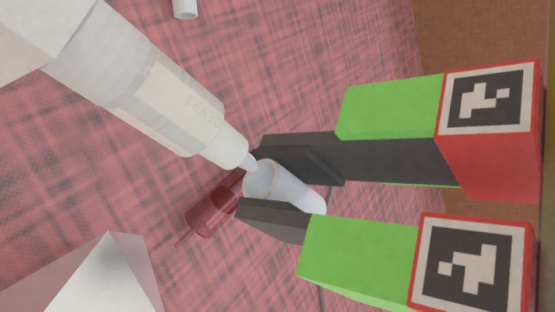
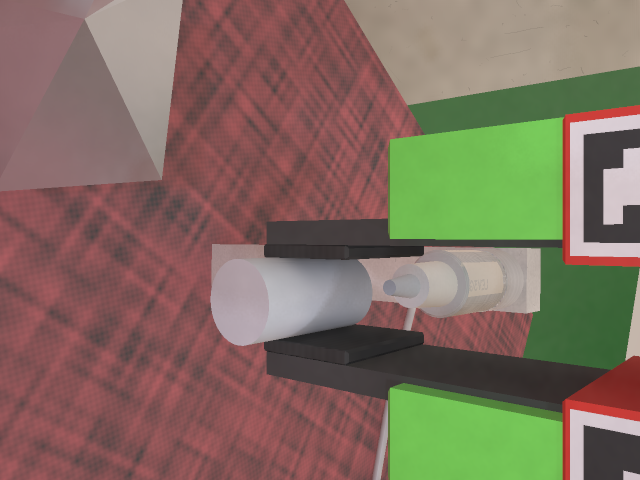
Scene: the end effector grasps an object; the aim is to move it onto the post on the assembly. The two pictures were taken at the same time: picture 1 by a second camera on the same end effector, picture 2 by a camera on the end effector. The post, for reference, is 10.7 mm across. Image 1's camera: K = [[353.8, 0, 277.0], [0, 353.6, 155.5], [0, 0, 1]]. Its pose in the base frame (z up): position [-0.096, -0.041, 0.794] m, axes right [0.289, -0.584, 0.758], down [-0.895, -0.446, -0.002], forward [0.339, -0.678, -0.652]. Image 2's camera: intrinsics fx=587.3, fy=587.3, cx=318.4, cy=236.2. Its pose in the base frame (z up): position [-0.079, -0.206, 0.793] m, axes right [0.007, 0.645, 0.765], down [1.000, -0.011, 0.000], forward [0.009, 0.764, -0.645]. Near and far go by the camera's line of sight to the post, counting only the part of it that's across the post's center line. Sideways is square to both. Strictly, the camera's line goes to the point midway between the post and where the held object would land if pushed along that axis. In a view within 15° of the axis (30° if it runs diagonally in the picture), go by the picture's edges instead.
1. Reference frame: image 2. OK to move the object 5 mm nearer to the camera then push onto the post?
Yes. It's already straight, so go ahead.
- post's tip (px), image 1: (253, 167)
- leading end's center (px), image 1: (259, 179)
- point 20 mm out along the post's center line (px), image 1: (293, 196)
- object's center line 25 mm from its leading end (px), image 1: (303, 208)
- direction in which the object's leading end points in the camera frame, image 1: [-0.58, -0.46, -0.68]
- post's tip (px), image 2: (389, 287)
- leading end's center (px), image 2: (344, 290)
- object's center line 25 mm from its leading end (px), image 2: (253, 300)
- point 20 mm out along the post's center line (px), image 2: (328, 292)
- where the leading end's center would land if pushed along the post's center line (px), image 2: (369, 288)
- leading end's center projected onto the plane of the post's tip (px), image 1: (241, 165)
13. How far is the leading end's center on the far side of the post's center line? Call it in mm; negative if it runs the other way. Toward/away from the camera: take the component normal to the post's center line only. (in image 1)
5
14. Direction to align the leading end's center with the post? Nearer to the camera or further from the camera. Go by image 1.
nearer
